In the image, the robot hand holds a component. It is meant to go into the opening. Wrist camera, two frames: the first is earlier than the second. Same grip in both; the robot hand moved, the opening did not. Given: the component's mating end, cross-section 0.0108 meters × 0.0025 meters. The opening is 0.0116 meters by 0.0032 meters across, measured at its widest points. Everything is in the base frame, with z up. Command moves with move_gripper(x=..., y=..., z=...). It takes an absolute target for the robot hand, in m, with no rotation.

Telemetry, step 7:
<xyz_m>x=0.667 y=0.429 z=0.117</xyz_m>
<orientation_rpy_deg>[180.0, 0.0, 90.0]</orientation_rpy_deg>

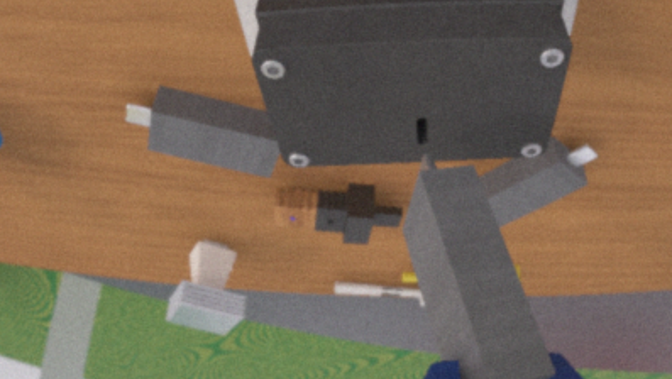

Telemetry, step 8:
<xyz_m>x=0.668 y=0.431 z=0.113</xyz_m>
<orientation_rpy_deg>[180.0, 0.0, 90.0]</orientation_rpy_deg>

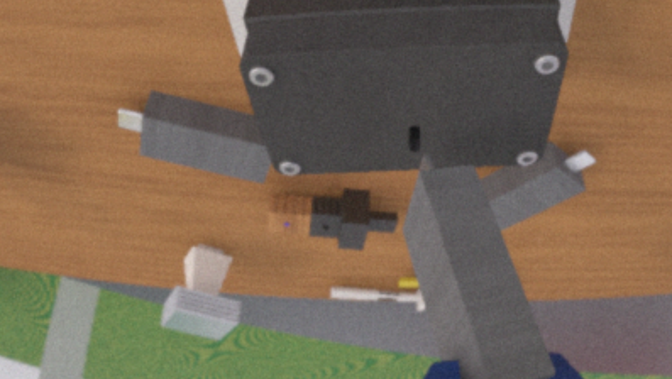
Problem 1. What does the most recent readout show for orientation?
[180.0, 0.0, 90.0]
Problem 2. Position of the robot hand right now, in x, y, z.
x=0.668 y=0.431 z=0.113
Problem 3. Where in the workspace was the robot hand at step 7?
x=0.667 y=0.429 z=0.117
